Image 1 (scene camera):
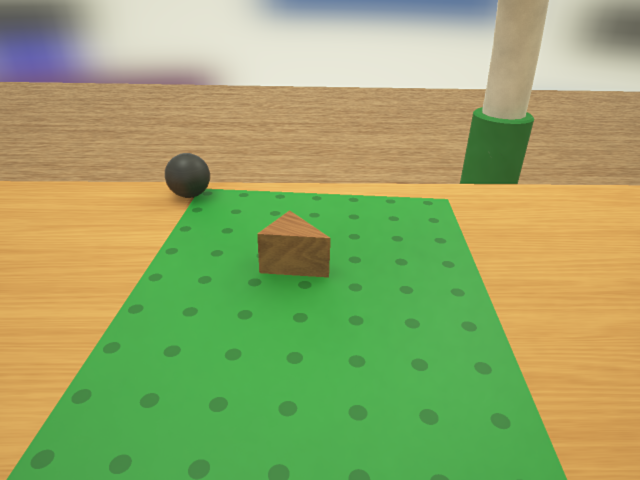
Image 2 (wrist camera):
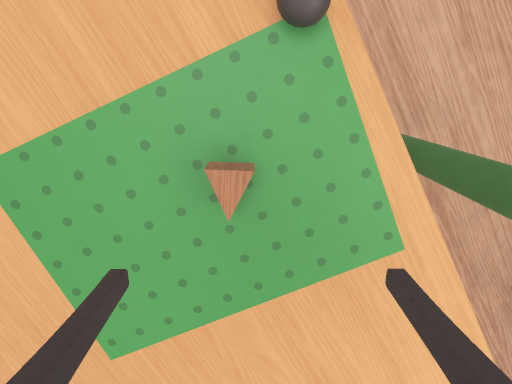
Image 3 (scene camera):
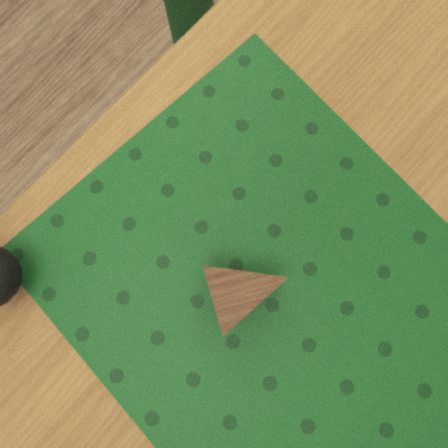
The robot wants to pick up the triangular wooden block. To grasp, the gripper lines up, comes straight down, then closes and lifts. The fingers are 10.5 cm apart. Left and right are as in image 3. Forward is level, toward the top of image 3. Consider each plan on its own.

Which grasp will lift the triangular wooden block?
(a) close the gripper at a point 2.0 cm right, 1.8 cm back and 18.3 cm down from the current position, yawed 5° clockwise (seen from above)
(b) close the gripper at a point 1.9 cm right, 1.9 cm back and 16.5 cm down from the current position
(a)

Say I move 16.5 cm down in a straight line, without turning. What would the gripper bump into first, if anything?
Nothing

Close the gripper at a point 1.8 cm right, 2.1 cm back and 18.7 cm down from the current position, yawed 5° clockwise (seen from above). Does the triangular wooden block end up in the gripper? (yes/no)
yes

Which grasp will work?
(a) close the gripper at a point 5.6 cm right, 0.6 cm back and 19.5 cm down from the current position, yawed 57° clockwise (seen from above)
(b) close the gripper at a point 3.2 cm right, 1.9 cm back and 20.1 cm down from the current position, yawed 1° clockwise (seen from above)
(b)

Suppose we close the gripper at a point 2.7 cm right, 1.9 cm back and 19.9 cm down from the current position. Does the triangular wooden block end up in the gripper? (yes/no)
yes

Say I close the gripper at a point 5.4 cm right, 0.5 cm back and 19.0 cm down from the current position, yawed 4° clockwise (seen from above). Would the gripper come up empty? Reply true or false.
true

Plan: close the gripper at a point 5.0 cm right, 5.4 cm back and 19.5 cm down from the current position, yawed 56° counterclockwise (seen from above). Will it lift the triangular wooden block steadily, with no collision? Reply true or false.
false

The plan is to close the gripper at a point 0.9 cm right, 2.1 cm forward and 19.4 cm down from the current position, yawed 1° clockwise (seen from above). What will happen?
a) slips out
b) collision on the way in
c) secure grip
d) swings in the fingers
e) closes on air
b

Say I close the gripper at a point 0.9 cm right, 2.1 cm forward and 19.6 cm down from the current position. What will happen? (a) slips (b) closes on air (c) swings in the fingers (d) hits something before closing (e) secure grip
d

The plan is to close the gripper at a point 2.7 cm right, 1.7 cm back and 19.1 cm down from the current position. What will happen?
It's held firmly, and lifts cleanly.

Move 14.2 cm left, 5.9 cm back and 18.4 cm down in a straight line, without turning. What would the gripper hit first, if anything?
The ball

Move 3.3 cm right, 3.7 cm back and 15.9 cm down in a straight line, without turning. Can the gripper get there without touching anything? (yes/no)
yes

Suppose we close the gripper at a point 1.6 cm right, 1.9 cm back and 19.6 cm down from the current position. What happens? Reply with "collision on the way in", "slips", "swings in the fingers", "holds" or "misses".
holds
